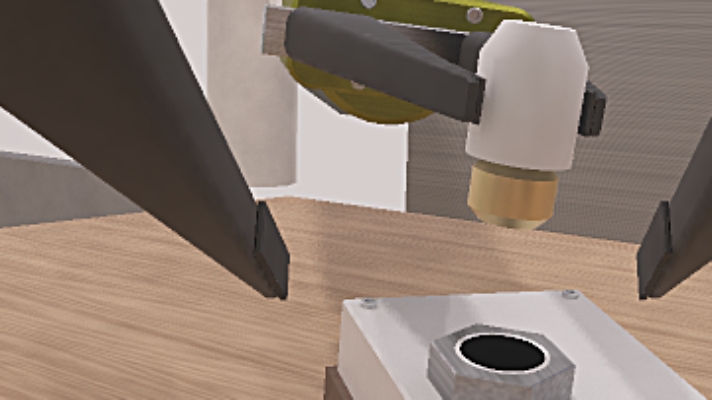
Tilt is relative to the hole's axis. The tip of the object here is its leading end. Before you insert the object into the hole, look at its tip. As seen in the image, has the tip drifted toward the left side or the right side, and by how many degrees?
The left side, 2 degrees
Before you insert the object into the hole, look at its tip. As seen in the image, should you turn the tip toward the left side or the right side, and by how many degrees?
The right side, 2 degrees
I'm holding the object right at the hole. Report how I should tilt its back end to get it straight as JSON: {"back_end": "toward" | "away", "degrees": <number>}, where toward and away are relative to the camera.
{"back_end": "toward", "degrees": 5}
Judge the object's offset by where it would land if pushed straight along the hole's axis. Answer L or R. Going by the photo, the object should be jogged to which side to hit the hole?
R
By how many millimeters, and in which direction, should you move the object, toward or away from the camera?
8.2 mm toward the camera
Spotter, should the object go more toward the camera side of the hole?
Yes
